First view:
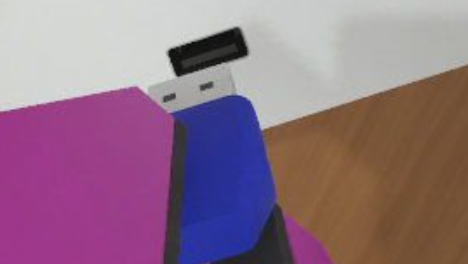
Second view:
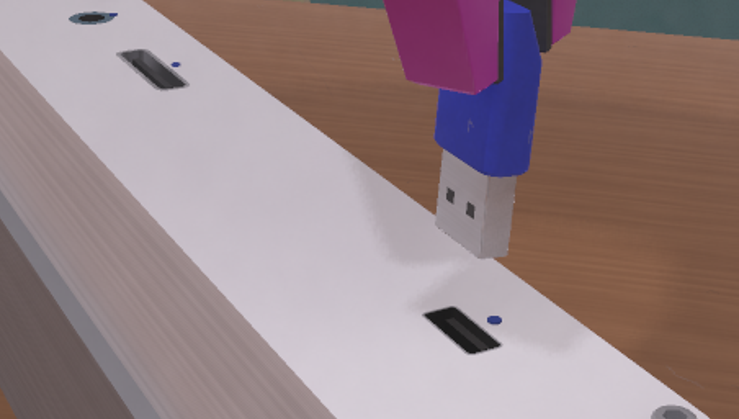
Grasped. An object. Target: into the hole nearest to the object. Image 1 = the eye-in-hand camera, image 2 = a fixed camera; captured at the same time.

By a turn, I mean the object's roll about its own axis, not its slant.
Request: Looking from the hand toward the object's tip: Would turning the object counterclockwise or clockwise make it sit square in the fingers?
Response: counterclockwise
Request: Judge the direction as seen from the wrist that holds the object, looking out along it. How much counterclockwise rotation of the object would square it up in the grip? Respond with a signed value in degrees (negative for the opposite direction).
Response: 30
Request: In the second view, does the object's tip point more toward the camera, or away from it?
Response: away
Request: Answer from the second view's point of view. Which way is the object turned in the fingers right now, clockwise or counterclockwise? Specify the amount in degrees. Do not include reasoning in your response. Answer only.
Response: clockwise, 30 degrees
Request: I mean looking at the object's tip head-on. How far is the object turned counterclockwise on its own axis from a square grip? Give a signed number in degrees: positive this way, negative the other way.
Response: 30
